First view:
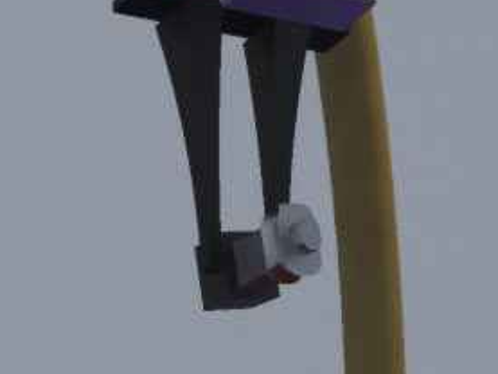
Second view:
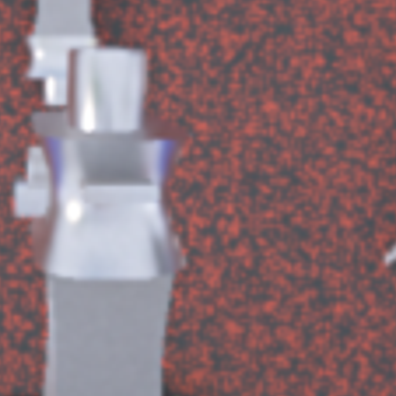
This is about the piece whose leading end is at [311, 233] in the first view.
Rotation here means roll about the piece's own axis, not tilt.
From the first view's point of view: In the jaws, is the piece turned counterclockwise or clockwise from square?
counterclockwise
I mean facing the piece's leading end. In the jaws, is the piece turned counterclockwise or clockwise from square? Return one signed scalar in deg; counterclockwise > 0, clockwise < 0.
9
